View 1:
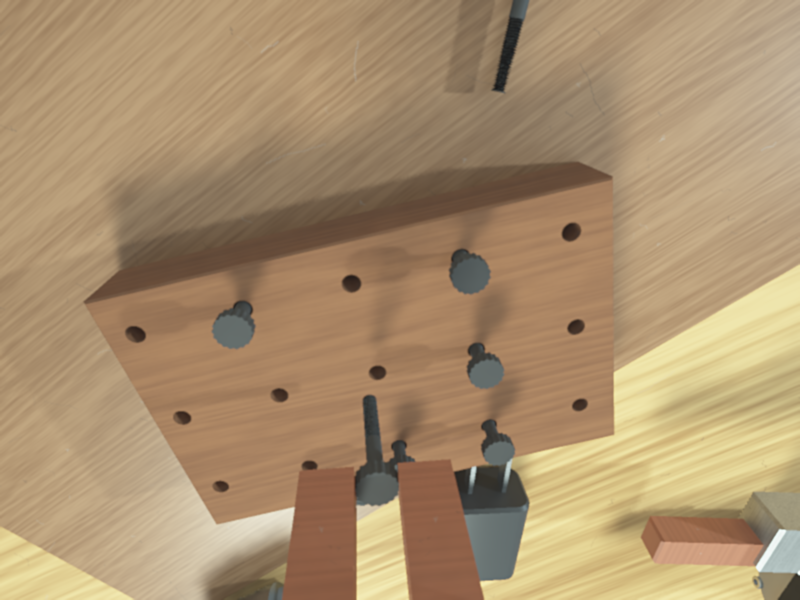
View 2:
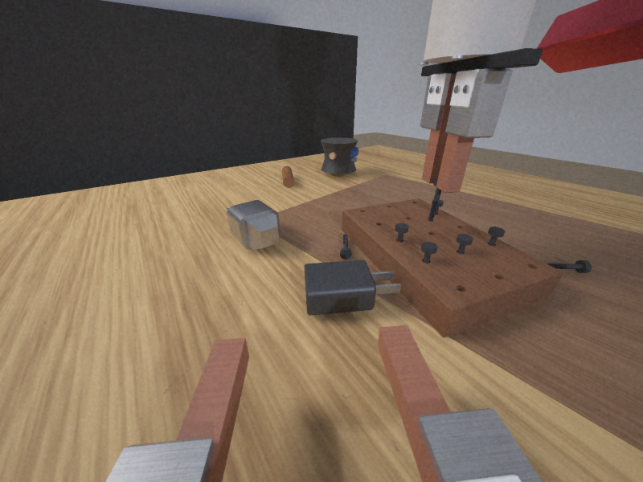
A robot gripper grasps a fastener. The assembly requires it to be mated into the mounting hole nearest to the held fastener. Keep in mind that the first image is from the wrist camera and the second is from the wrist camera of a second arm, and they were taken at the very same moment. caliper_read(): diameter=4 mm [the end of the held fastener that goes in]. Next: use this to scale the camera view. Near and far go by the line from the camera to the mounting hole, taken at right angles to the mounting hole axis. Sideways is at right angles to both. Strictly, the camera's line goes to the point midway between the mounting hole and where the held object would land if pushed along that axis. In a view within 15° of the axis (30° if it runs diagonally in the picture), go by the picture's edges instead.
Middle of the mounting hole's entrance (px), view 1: (377, 372)
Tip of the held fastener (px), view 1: (369, 400)
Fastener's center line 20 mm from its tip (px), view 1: (374, 451)
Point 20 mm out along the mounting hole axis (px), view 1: (381, 419)
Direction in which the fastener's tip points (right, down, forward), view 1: [-0.11, -0.41, 0.91]
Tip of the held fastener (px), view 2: (430, 220)
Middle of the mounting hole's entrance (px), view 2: (431, 233)
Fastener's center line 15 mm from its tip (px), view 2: (435, 202)
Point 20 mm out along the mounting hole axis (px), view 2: (436, 209)
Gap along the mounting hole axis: 10 mm
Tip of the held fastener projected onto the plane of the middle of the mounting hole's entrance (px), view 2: (427, 232)
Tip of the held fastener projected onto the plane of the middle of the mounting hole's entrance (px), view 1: (368, 377)
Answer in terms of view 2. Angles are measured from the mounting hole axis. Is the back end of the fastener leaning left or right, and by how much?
Right, 3°
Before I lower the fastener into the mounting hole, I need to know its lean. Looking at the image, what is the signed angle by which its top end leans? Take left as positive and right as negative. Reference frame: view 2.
-3°
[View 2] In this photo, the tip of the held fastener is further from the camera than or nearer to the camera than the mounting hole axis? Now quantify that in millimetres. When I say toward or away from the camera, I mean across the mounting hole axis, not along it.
Further, 1 mm
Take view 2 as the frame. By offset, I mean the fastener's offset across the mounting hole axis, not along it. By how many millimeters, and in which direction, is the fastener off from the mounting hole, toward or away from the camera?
1 mm away from the camera
